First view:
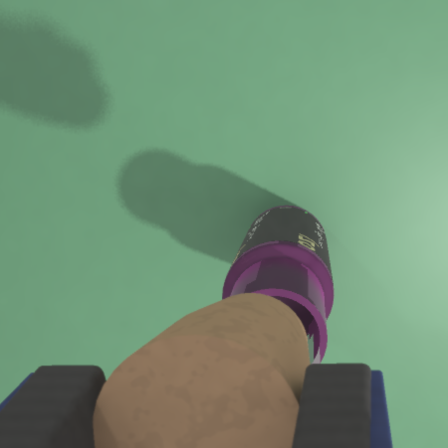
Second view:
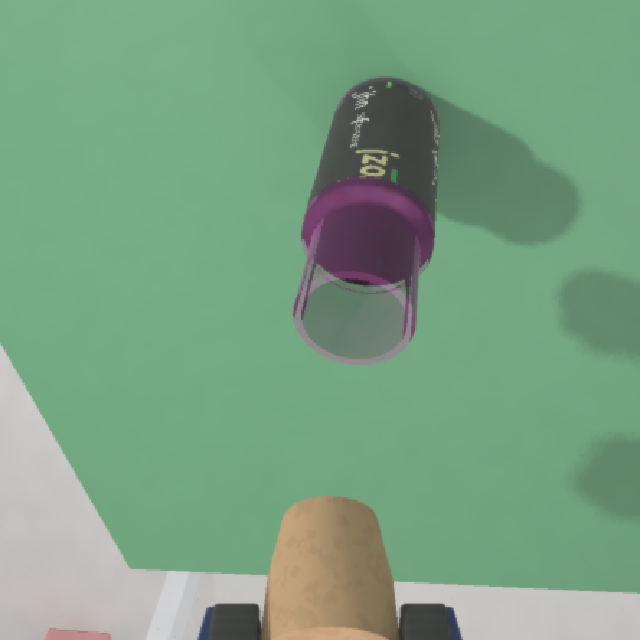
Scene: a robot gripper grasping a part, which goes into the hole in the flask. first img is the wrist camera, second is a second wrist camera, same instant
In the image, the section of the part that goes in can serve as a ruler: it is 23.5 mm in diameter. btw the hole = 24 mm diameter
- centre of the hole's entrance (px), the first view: (272, 340)
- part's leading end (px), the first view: (252, 346)
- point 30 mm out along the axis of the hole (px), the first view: (262, 408)
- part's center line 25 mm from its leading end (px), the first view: (201, 431)
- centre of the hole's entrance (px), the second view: (353, 320)
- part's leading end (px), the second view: (329, 521)
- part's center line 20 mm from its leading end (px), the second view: (329, 623)
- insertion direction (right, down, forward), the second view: [0.13, -0.63, 0.76]
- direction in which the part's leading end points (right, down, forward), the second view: [0.00, -0.68, 0.73]
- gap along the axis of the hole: 40.1 mm
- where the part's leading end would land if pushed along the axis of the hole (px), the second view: (352, 377)
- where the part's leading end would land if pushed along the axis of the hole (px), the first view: (269, 272)
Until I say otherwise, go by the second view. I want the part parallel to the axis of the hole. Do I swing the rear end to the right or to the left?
left
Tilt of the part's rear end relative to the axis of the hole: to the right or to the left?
right
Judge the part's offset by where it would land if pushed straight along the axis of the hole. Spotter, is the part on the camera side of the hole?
No
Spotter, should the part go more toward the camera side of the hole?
Yes
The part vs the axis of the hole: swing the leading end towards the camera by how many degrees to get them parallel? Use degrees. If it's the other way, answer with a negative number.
-3
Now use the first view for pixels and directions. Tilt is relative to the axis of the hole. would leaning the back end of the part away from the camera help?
yes
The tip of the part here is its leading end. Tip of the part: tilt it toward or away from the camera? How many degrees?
Toward, 2°
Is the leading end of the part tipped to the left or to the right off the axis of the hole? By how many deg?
right, 8°
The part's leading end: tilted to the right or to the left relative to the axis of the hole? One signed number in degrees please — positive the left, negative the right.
-8
